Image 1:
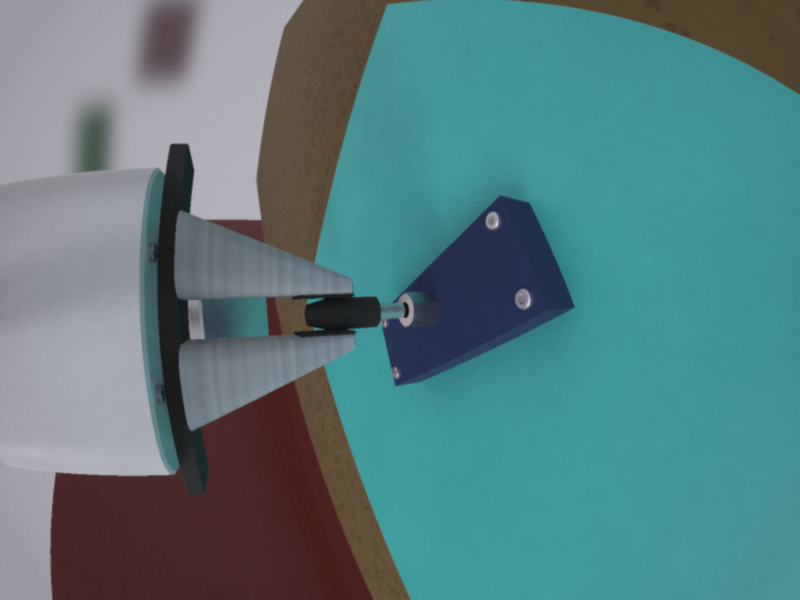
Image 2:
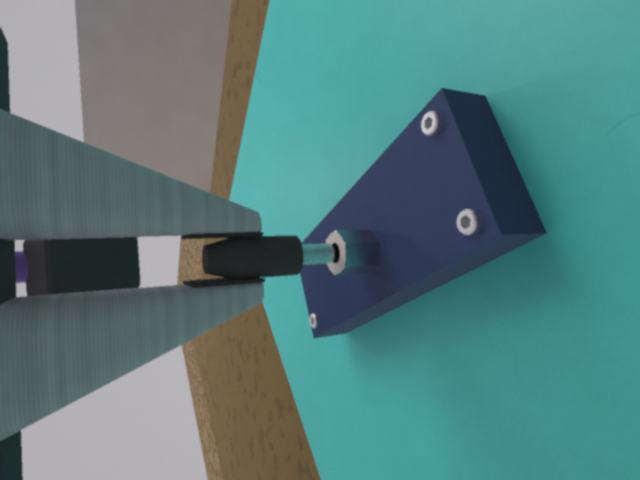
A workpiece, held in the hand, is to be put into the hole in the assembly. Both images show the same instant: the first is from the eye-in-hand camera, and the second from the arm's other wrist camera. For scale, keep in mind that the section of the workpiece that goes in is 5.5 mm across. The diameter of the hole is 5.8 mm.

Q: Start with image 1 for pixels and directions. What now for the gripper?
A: It's lined up and straight, so slide it straight in.

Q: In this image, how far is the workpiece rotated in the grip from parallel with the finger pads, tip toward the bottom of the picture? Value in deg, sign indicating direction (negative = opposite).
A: 0
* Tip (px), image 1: (402, 310)
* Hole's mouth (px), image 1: (405, 310)
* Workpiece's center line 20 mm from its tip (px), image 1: (349, 313)
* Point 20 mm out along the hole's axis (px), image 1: (352, 312)
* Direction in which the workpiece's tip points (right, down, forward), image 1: [0.88, -0.04, 0.48]
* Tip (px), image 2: (331, 253)
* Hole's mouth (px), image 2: (335, 253)
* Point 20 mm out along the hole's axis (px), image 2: (266, 256)
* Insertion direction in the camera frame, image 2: [0.89, -0.03, 0.45]
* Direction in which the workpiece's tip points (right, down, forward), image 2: [0.89, -0.03, 0.46]
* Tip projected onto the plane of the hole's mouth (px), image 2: (335, 253)
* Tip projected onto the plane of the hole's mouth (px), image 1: (405, 310)
